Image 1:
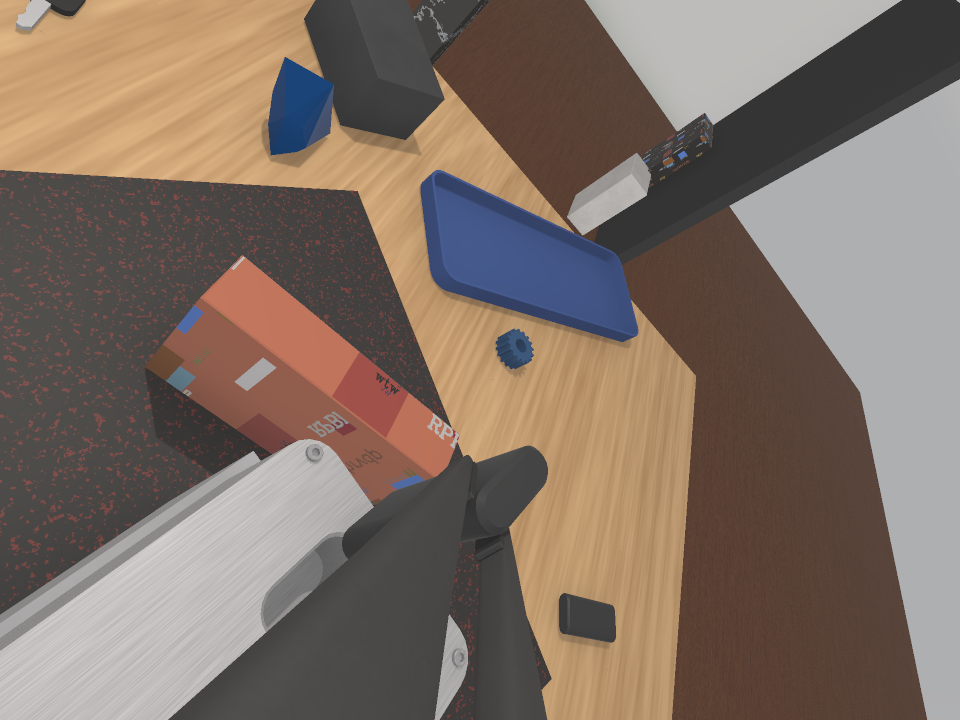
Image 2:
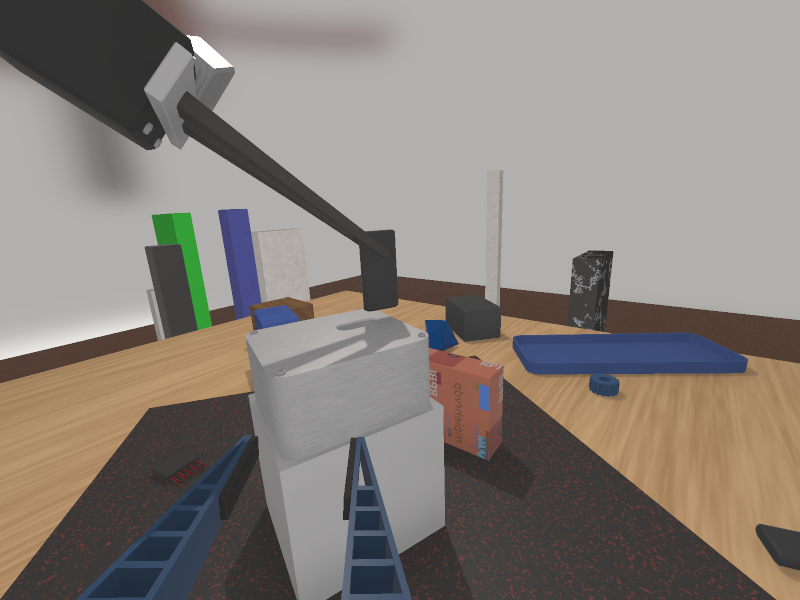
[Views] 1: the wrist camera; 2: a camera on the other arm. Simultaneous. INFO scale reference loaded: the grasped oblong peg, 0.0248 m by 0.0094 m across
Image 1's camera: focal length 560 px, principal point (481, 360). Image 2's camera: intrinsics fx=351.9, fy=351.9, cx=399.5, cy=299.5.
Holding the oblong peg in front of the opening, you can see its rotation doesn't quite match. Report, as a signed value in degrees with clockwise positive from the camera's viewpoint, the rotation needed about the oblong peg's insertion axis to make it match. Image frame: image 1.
-3.7 degrees

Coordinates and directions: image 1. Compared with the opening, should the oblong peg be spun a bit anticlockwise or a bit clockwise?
anticlockwise

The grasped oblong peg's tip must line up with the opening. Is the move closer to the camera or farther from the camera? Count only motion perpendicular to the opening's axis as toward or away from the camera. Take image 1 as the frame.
closer

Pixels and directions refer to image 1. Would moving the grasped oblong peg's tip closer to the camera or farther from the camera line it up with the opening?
closer

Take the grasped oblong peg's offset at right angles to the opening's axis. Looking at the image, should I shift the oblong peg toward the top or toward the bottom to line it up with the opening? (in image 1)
Shift it toward the bottom of the image.

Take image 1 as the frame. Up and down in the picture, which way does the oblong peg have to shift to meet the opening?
Down
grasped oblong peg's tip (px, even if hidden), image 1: (377, 525)
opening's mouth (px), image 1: (316, 584)
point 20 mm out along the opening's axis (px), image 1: (359, 576)
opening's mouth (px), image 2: (358, 323)
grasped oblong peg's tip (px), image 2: (381, 308)
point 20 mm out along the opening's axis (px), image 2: (356, 294)
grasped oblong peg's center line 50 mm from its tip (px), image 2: (376, 232)
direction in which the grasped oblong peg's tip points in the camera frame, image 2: [0.05, 0.97, 0.25]
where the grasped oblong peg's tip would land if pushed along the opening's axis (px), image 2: (382, 317)
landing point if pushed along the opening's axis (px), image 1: (363, 529)
